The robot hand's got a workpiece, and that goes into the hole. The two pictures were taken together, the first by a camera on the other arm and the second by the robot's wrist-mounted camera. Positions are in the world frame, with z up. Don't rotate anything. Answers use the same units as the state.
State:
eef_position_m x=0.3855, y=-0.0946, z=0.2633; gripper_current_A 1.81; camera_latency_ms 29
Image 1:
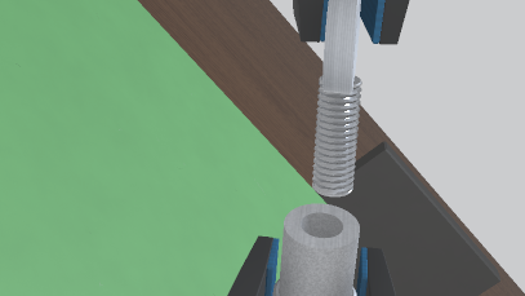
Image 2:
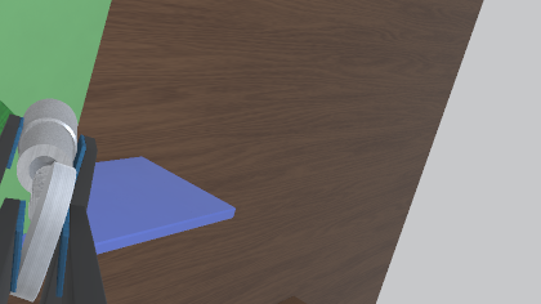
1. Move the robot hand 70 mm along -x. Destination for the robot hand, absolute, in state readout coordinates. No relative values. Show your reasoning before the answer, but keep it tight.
Now at x=0.3855, y=-0.0946, z=0.2633
Move by x=-0.0700, y=0.0000, z=0.0000
x: 0.3855 - 0.0700 = 0.3155
y: -0.0946 + 0.0000 = -0.0946
z: 0.2633 + 0.0000 = 0.2633
So: x=0.3155, y=-0.0946, z=0.2633
